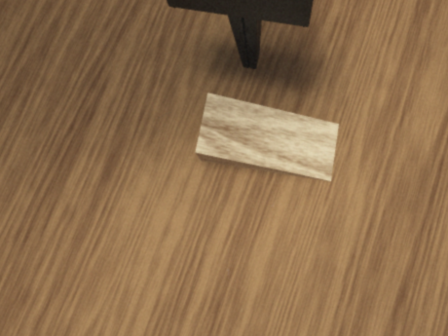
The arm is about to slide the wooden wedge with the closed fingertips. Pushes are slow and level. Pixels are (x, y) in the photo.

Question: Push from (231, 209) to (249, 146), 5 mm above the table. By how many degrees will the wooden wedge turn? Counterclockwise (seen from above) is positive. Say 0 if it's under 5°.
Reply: 0
